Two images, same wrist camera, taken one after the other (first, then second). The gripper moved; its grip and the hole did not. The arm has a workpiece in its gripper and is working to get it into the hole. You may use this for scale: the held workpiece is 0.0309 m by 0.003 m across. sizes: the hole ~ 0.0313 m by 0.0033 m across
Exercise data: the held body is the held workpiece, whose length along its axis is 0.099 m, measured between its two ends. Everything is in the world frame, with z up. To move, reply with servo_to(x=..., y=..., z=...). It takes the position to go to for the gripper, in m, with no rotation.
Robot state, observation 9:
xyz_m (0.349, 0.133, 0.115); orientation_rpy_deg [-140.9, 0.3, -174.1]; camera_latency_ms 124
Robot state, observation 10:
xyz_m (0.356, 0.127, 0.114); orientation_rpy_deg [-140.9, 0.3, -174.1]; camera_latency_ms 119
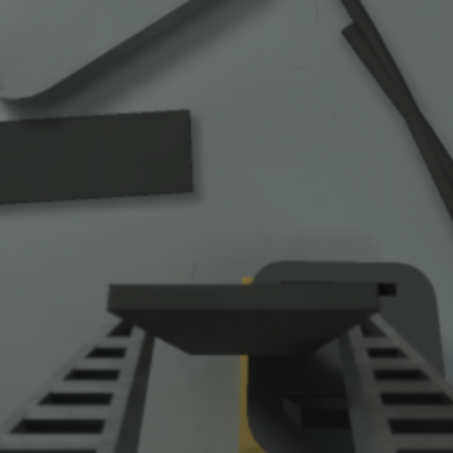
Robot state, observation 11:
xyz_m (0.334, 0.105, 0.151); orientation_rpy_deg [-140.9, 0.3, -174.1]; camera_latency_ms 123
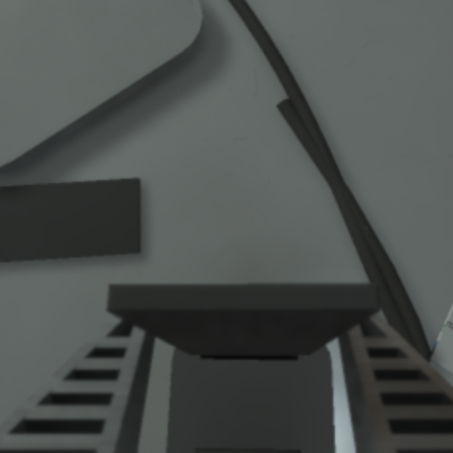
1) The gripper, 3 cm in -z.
servo_to(x=0.334, y=0.105, z=0.121)
